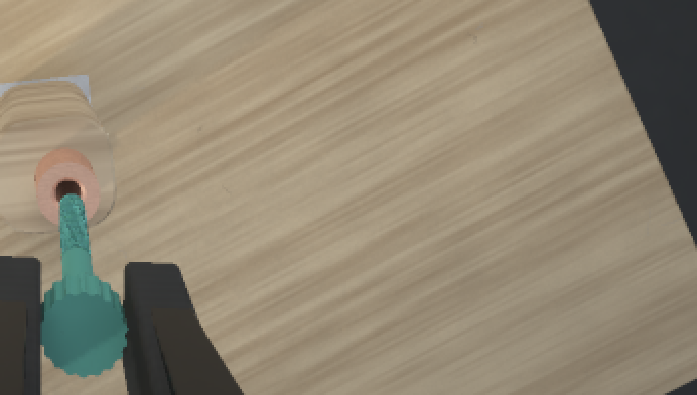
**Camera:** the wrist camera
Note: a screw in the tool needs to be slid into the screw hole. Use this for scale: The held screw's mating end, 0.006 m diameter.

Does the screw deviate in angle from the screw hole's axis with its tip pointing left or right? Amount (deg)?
4° right
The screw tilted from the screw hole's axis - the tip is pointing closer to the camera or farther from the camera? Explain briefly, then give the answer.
If it were straight, the screw would be seen about 21° from end-on
It's seen about 25° from end-on
Its rear end leans 25 - 21 = 4° farther from the camera, so its tip points closer to the camera
Final answer: Closer
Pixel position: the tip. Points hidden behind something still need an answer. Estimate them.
[71, 206]
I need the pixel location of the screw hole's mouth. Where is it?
[68, 194]
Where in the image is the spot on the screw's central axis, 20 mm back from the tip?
[75, 252]
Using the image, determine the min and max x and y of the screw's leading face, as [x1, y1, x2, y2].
[59, 193, 84, 218]
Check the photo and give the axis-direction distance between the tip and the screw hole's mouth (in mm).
9.7
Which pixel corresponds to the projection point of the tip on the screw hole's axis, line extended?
[72, 209]
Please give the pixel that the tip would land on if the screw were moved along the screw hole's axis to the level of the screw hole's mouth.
[67, 191]
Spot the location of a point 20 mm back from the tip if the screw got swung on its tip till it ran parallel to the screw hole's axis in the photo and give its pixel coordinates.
[80, 243]
